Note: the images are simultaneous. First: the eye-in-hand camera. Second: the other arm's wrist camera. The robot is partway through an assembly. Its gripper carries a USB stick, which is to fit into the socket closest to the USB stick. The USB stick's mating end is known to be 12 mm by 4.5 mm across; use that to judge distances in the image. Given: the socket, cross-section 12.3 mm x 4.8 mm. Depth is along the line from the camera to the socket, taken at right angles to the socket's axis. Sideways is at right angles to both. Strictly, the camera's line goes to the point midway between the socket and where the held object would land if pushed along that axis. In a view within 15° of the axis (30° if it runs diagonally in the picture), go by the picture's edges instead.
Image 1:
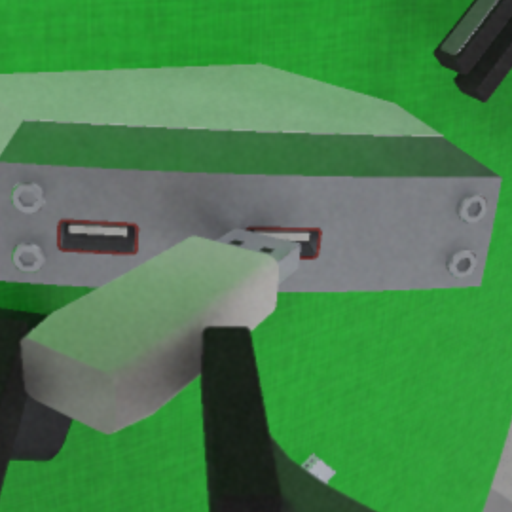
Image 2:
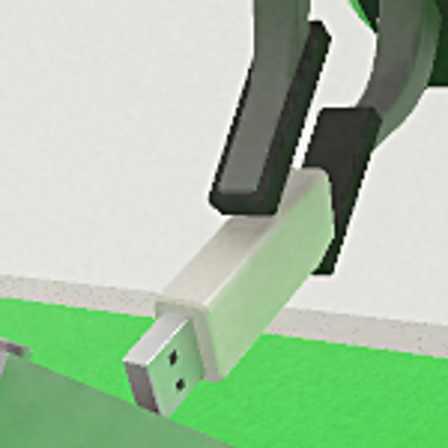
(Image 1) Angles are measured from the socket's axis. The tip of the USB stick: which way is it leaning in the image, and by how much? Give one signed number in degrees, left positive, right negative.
-31°
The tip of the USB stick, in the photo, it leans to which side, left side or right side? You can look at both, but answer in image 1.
right
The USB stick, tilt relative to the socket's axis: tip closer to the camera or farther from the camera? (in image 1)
farther
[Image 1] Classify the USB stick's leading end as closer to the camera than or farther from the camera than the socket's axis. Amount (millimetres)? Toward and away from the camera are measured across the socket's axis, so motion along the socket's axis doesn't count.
closer, 2.1 mm
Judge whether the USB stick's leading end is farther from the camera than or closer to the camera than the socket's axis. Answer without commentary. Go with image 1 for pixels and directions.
closer
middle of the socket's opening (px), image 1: (282, 243)
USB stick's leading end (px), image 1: (266, 247)
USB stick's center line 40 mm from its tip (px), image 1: (117, 352)
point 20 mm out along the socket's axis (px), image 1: (307, 298)
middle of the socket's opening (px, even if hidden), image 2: (119, 409)
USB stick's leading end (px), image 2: (142, 392)
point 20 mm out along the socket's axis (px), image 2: (162, 278)
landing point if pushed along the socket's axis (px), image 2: (135, 415)
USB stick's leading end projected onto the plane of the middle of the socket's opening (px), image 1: (263, 239)
